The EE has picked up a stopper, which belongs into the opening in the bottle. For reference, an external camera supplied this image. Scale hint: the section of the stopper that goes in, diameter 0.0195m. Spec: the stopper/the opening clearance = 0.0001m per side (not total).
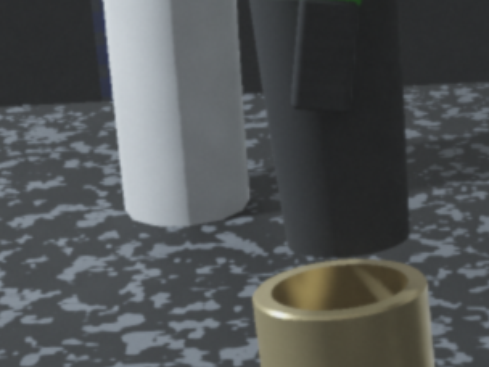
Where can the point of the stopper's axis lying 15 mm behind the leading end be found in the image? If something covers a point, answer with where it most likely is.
[338, 138]
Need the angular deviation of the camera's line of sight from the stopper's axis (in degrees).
72.8 degrees
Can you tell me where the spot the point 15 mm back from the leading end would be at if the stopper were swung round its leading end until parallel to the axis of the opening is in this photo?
[338, 138]
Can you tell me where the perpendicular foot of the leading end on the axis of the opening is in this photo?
[335, 251]
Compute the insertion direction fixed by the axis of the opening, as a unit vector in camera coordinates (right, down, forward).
[0.10, 0.95, 0.29]
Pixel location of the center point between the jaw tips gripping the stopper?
[328, 85]
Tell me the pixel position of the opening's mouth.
[339, 286]
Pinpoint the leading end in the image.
[348, 238]
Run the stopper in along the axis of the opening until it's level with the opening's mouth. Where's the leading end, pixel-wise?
[351, 272]
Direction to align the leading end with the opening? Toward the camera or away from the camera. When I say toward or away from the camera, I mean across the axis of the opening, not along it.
Toward
